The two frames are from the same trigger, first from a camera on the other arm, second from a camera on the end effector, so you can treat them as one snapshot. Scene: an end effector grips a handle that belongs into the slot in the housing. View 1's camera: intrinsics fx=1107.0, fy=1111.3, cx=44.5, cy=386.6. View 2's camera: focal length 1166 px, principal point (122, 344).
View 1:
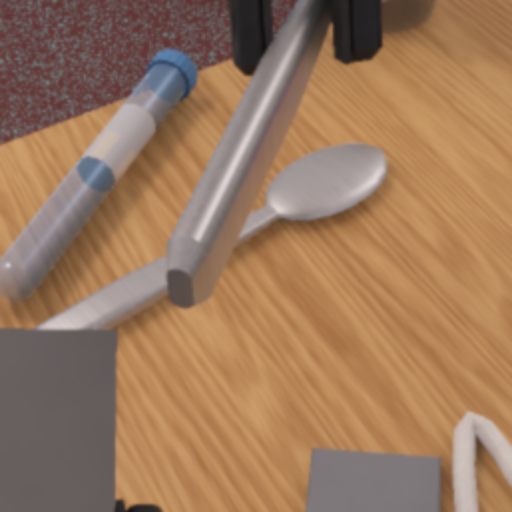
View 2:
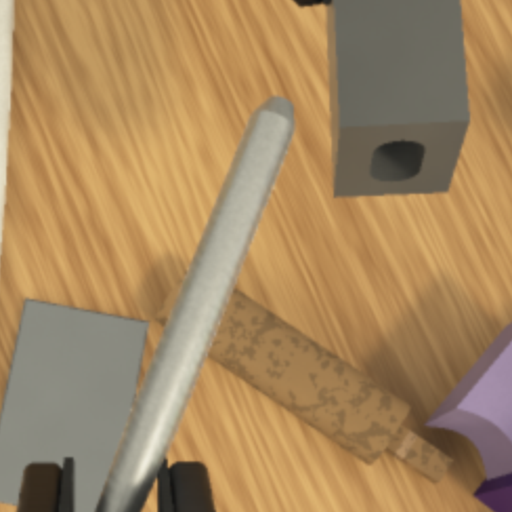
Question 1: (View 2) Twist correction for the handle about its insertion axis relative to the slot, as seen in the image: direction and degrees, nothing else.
counterclockwise 8°
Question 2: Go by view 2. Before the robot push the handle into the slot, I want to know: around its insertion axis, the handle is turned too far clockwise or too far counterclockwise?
Too far clockwise
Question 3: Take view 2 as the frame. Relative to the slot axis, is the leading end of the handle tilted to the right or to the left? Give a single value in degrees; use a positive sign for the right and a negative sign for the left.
21
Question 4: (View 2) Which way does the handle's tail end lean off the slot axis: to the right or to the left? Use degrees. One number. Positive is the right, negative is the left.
-21
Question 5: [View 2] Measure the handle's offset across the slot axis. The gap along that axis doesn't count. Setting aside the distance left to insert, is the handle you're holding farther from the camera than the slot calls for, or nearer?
Nearer
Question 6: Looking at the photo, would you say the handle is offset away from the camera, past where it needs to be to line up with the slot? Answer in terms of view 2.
No
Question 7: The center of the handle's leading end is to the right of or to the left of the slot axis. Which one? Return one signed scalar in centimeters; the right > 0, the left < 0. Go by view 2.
-1.74
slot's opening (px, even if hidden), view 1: (56, 380)
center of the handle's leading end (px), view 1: (180, 289)
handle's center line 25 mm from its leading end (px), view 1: (234, 177)
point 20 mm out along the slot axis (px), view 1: (61, 287)
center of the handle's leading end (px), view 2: (278, 110)
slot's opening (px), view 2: (396, 161)
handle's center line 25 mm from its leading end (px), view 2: (218, 262)
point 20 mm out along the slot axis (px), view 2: (403, 278)
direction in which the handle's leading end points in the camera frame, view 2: [0.37, -0.90, 0.22]
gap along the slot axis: 0.10 cm
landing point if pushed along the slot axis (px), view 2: (278, 103)
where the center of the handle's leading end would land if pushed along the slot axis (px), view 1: (180, 294)
